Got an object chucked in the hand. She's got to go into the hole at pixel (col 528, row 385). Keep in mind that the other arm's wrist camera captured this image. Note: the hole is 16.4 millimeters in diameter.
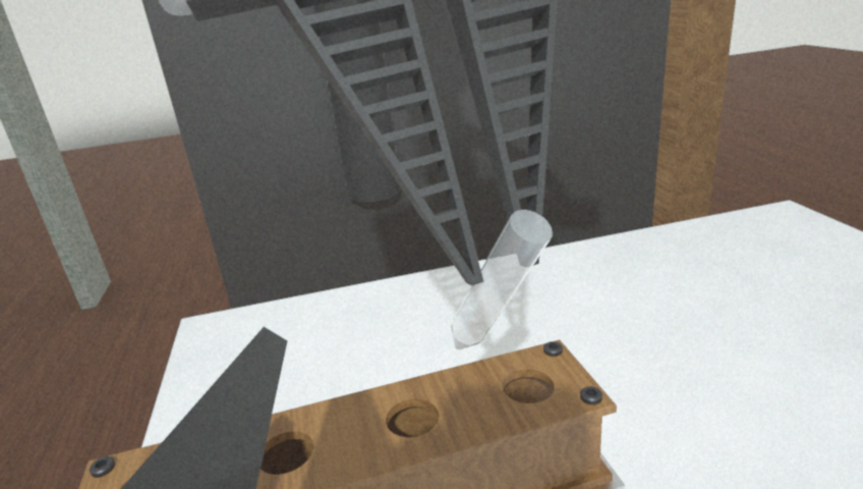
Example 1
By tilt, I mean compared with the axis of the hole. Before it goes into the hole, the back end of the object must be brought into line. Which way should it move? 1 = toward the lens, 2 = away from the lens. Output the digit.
2
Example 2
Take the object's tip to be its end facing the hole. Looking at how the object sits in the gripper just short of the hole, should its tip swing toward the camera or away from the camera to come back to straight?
Its tip should swing 22° toward the camera.
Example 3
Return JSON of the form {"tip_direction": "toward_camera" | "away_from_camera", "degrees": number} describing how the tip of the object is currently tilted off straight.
{"tip_direction": "away_from_camera", "degrees": 22}
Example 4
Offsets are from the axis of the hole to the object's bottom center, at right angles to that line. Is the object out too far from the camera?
Yes
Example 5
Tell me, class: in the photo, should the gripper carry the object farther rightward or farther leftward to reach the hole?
It should carry it farther rightward.
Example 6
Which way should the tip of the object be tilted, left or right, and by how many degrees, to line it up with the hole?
Right, 22 degrees
